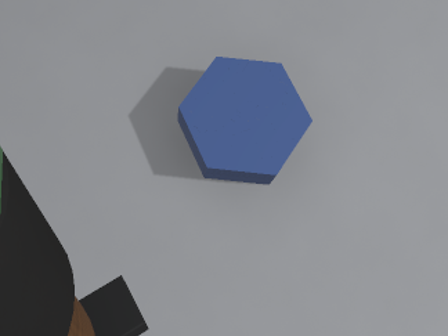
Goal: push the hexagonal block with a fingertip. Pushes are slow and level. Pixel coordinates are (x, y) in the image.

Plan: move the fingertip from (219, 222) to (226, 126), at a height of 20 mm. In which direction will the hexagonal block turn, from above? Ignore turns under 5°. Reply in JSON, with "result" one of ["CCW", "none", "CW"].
{"result": "CW"}
